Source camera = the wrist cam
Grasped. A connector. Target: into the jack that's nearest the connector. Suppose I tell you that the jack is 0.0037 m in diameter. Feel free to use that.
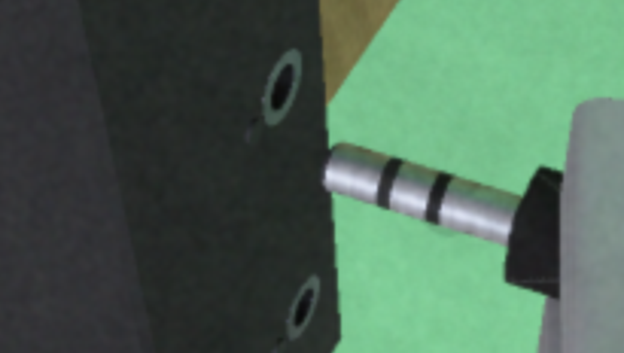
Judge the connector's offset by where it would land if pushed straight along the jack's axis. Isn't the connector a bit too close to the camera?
Yes

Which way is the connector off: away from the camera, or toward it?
toward

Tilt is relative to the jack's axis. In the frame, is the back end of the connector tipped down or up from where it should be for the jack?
up

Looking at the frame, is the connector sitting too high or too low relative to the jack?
Too low

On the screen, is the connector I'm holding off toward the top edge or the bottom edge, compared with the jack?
bottom

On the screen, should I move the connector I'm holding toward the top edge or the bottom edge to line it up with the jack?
top
